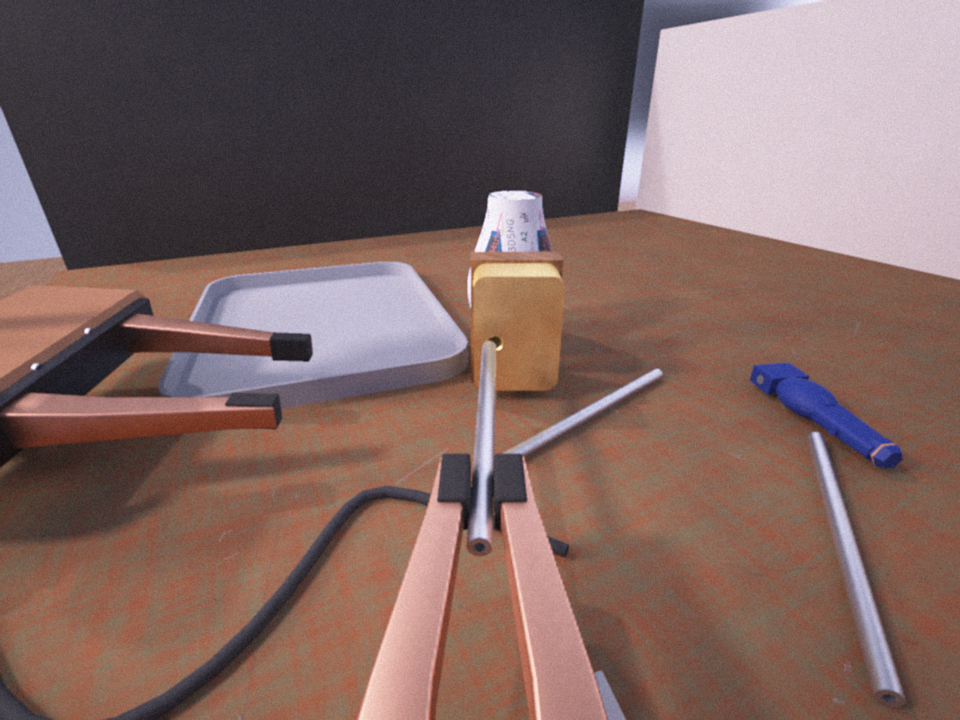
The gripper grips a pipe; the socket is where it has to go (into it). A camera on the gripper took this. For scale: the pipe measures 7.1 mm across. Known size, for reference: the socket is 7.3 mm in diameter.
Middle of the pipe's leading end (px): (489, 347)
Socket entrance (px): (495, 343)
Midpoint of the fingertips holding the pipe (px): (482, 468)
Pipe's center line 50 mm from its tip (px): (486, 396)
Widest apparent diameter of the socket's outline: 14 px
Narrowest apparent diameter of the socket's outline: 12 px
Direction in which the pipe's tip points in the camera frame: [0.03, -0.43, 0.90]
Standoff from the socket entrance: 11.4 mm
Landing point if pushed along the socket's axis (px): (489, 337)
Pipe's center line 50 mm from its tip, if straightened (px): (490, 399)
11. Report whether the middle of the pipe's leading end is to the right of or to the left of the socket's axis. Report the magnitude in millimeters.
Left, 3.1 mm
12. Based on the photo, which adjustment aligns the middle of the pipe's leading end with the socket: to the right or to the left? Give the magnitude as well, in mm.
Right, 3.1 mm
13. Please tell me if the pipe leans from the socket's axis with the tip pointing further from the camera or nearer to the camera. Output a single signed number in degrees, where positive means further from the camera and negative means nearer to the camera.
+2
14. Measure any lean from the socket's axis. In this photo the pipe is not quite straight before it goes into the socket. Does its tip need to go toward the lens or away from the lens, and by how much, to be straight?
Toward the lens, 2°
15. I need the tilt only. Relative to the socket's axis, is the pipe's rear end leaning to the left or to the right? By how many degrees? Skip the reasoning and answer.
Left, 2 degrees
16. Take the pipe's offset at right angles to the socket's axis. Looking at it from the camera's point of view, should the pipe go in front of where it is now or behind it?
behind
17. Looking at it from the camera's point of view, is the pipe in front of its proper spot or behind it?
front
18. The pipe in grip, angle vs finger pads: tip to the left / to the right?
Right
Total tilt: 3 degrees
